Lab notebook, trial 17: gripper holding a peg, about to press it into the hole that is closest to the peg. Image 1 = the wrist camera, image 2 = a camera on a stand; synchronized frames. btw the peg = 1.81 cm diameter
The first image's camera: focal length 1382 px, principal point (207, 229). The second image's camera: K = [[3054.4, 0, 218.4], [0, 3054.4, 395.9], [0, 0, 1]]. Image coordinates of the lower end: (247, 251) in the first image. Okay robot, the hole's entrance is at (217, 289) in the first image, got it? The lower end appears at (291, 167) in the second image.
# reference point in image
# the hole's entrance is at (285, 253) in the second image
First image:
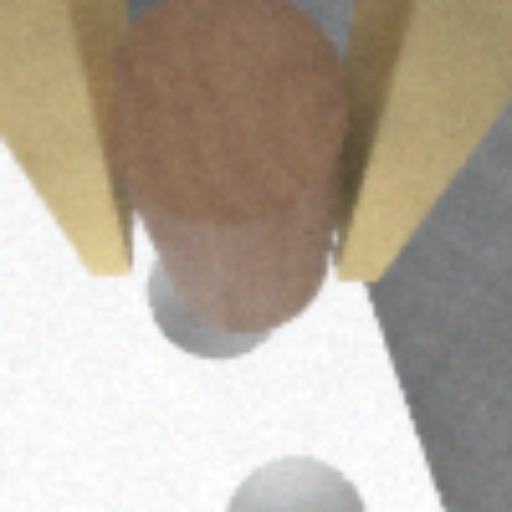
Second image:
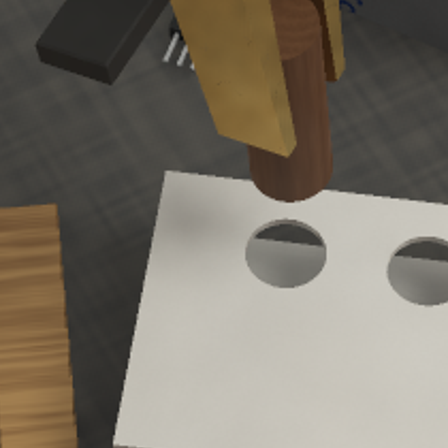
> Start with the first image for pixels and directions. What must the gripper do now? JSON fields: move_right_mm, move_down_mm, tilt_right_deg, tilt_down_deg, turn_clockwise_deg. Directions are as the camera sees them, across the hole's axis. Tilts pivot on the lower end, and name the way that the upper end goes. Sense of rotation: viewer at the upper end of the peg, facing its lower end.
{"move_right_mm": -3.5, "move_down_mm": 0.7, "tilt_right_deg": 3, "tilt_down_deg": 3, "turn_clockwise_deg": 0}
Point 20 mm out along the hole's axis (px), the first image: (216, 268)
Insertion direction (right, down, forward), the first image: [0.01, 0.16, 0.99]
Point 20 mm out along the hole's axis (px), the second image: (286, 204)
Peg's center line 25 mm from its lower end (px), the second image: (284, 101)
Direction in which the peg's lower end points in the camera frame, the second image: [0.08, 0.48, 0.87]
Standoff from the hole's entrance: 0.029 m
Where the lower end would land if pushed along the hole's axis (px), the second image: (290, 240)
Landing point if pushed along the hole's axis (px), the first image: (244, 283)
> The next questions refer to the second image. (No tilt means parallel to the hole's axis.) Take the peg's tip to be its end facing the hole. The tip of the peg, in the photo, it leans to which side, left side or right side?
right
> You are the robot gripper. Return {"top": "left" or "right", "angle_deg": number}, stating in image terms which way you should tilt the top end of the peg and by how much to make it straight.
{"top": "right", "angle_deg": 4}
